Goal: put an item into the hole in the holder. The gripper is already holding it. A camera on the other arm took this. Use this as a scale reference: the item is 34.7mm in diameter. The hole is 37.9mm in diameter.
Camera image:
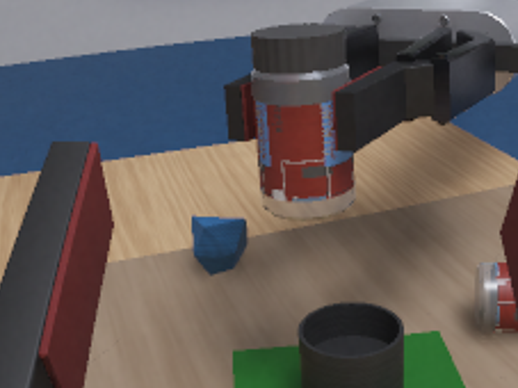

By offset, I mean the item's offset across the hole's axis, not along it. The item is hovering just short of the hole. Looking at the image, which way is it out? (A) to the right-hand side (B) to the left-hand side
B
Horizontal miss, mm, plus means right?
-14 mm
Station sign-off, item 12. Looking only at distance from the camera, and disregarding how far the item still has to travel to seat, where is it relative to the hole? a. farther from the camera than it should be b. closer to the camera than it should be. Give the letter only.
a
